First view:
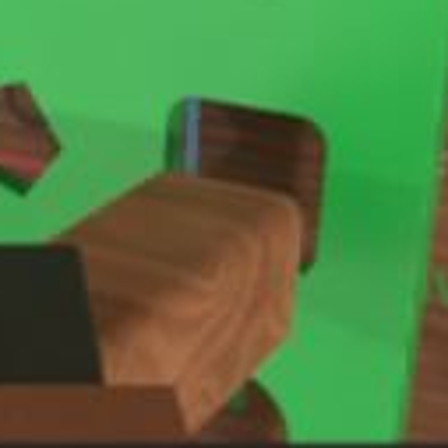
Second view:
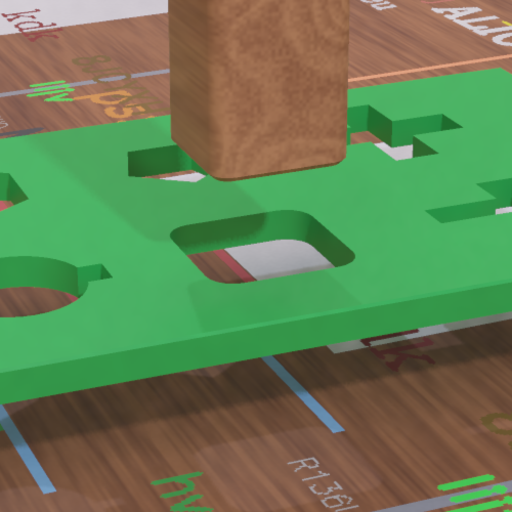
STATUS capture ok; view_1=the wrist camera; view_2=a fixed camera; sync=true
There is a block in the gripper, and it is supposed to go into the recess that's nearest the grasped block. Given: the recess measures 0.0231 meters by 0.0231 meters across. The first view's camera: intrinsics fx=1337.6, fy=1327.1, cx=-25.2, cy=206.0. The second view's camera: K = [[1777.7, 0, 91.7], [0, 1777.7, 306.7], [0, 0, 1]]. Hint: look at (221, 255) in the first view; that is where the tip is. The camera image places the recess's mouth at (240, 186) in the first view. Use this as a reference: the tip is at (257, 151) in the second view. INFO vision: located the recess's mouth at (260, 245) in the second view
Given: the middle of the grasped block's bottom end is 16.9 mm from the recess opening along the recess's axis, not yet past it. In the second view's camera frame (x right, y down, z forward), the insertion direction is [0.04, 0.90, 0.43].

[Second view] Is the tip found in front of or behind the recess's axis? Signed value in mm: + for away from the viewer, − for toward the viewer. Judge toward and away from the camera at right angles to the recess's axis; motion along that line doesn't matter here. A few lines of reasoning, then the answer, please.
The second view: tip at (257, 151), recess at (260, 245)
The first view: tip at (221, 255), recess at (240, 186)
Let g be the gap along the axis, d the offset away from the second view's camera, and s the offset to the right in the second view
s ≈ -0.6 mm
In the second view it looks 13.2 mm out along the axis: 0.92 g + 0.4 d = 13.2
In the first view it looks 5.6 mm across the axis (down is positive): -0.92 d - 0.4 s = 5.6
Solving: g = 16.9 mm, d = -5.8 mm
So: -5.8

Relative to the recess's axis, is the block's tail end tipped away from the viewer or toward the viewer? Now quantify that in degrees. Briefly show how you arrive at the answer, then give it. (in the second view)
If it were straight, the block would be seen about 69° from end-on
It's seen about 69° from end-on
Its tail end leans 69 - 69 = 0°
So: 0 deg

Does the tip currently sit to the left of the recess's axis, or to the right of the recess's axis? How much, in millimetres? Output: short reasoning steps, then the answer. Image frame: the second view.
Tip at (257, 151), recess at (260, 245)
Gap along the axis ≈ 16.9 mm
Pushed straight in, it lands at (256, 261)
Its miss has a component of 3.9 px to the left
Scale that way ≈ 6.84 px/mm
Offset = 3.9 / 6.84 = 0.6 mm
So: 0.6 mm left

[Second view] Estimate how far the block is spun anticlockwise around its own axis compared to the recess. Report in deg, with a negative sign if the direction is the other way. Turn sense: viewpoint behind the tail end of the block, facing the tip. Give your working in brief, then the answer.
Across its tip, its midline runs from (195, 161) to (317, 142)
Matched to the recess, that would run from (195, 161) to (317, 142)
So it's rolled about 0°
So: 0
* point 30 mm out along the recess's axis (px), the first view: (136, 260)
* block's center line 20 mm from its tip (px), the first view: (147, 314)
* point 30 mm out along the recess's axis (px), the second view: (261, 50)
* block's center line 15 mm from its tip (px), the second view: (257, 49)
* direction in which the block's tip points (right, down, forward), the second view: [0.04, 0.90, 0.43]
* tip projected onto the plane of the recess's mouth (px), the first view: (275, 213)

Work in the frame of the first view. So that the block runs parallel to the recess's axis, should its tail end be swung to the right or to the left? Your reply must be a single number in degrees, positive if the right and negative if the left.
0
